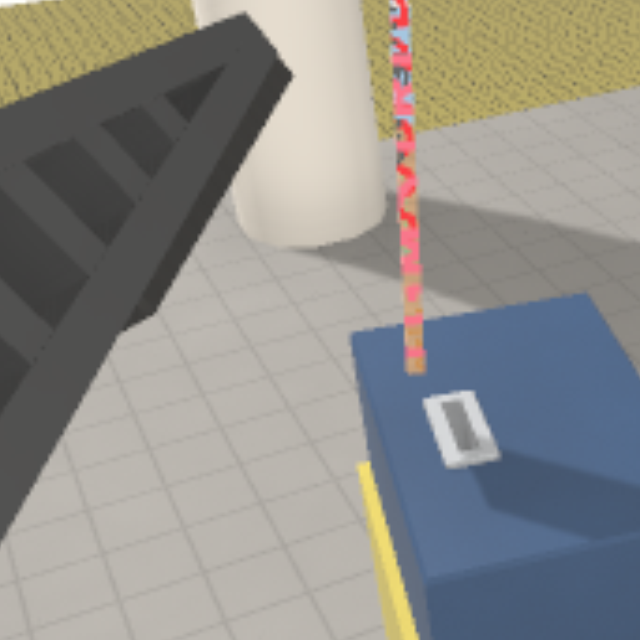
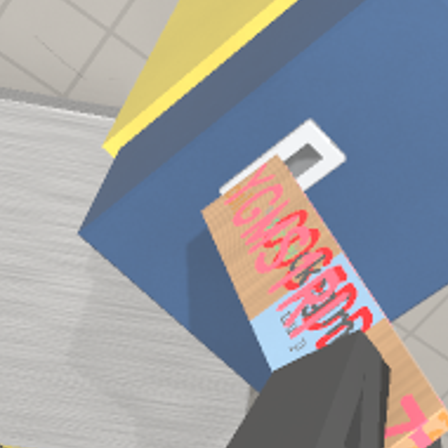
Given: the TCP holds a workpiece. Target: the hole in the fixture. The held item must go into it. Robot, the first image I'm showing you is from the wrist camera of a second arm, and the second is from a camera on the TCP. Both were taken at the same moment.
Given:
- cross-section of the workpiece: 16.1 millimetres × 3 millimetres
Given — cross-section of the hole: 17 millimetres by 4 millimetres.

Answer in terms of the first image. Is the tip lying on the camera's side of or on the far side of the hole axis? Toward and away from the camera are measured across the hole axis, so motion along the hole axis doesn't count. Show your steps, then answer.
The first image: tip at (415, 365), hole at (460, 424)
The second image: tip at (244, 188), hole at (281, 176)
Let g be the gap along the axis, d the offset away from the first image's camera, and s the offset to the right in the first image
s ≈ -6.8 mm
In the first image it looks 11.5 mm out along the axis: 0.82 g + 0.57 d + 0.01 s = 11.5
In the second image it looks 3.6 mm out along the axis: 0.49 g - 0.65 d + 0.58 s = 3.6
Solving: g = 14.6 mm, d = -0.6 mm
Answer: camera's side
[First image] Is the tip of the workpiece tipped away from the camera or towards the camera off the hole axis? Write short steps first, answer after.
If it were straight, the workpiece would be seen about 58° from end-on
It's seen about 79° from end-on
Its rear end leans 79 - 58 = 21° away from the camera, so its tip points towards the camera
Answer: towards
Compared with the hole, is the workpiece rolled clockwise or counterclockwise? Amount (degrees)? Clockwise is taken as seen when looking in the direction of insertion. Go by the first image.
8 degrees clockwise
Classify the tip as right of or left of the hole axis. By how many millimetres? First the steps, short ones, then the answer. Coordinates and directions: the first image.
Tip at (415, 365), hole at (460, 424)
Gap along the axis ≈ 14.6 mm
Pushed straight in, it lands at (423, 431)
Its miss has a component of 37.0 px left
Scale that way ≈ 5.44 px/mm
Offset = 37.0 / 5.44 = 6.8 mm
Answer: 6.8 mm left
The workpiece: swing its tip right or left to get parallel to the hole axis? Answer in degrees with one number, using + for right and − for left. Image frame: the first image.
+4
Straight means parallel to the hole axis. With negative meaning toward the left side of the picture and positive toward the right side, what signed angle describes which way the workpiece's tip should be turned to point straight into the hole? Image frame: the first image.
+4°
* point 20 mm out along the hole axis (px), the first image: (450, 333)
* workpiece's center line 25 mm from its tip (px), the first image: (408, 224)
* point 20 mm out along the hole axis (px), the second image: (267, 232)
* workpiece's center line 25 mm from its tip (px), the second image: (275, 246)
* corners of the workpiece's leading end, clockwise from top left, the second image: (200, 210), (276, 153), (287, 166), (211, 223)
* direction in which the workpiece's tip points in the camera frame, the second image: [-0.34, -0.48, 0.81]
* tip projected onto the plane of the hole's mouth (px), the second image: (255, 149)
